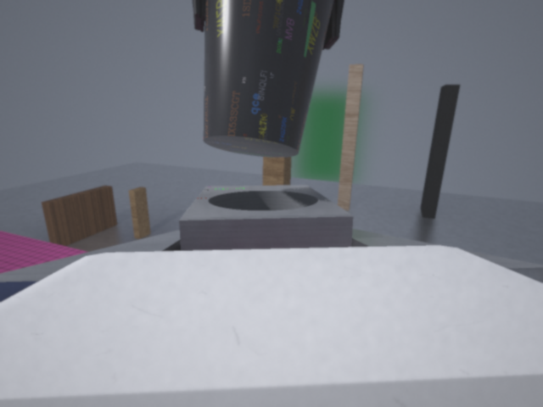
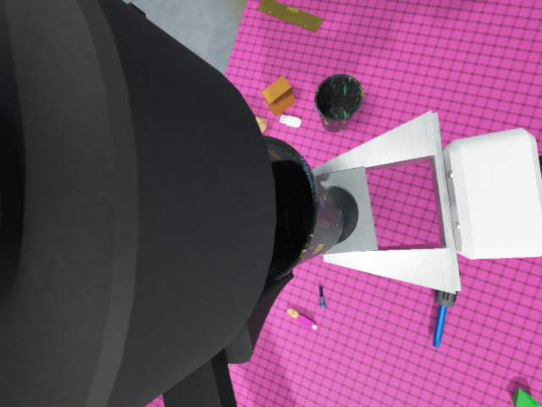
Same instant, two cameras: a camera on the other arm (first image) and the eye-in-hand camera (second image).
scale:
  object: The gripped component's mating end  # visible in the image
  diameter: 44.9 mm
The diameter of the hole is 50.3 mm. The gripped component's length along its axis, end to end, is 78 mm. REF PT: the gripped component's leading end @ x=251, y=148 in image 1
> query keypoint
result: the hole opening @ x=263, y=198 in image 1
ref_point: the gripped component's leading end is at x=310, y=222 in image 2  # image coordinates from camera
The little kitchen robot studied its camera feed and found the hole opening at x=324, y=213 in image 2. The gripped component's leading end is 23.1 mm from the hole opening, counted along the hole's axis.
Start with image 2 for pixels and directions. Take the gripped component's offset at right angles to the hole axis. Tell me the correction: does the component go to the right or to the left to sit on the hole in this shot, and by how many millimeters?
To the right, 7.1 millimeters
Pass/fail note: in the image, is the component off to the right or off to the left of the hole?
Off to the left
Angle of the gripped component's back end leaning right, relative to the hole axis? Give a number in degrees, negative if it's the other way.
-12
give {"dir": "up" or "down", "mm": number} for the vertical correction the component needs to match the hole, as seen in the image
{"dir": "up", "mm": 6.2}
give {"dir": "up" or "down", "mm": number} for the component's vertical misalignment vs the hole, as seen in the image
{"dir": "down", "mm": 6.2}
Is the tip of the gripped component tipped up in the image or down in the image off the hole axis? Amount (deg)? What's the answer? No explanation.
Down, 6°
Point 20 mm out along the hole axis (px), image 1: x=263, y=155
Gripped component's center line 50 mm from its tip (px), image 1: x=263, y=43
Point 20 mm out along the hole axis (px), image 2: x=321, y=213
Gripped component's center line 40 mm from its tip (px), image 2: x=284, y=217
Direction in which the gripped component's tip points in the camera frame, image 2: [0.50, 0.11, 0.86]
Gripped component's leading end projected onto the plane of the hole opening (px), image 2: x=314, y=221
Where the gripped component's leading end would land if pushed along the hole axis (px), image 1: x=251, y=196
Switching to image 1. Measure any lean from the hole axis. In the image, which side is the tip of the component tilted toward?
Left
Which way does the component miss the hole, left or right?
left
